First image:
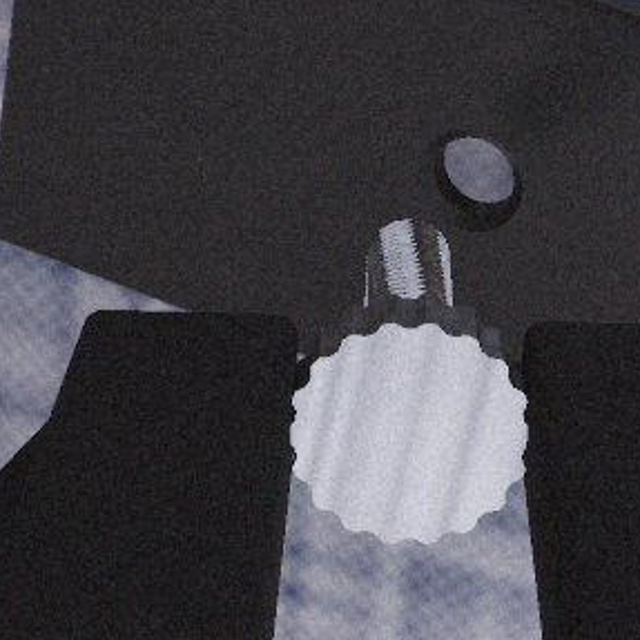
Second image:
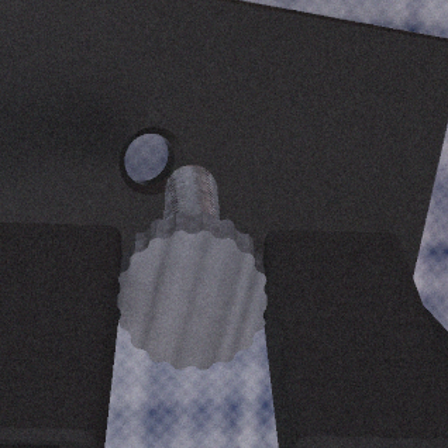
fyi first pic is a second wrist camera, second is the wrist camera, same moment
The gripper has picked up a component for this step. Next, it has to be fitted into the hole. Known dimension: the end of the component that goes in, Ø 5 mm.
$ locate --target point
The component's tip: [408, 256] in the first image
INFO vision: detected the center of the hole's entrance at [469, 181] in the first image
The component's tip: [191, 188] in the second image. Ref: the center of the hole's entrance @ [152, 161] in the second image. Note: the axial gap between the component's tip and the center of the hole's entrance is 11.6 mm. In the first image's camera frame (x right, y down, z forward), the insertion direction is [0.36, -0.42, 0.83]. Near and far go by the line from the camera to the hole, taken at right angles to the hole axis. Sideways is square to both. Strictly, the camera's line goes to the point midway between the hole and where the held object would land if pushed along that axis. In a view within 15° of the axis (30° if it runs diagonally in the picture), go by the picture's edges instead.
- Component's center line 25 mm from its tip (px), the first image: [409, 434]
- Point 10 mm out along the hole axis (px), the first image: [416, 247]
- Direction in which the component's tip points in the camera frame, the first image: [0.01, -0.35, 0.94]
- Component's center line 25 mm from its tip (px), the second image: [192, 300]
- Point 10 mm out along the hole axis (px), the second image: [186, 182]
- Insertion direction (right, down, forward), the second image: [-0.34, -0.22, 0.91]
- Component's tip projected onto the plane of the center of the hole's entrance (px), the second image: [151, 162]
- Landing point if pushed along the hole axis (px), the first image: [470, 179]
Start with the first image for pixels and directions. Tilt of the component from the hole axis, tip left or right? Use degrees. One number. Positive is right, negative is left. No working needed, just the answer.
-13
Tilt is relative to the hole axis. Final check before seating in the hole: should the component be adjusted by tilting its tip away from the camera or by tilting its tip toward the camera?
It should be adjusted by tilting its tip 17° toward the camera.
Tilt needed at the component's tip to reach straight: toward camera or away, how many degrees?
Toward, 17°
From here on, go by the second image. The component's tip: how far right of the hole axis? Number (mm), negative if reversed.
-0.1
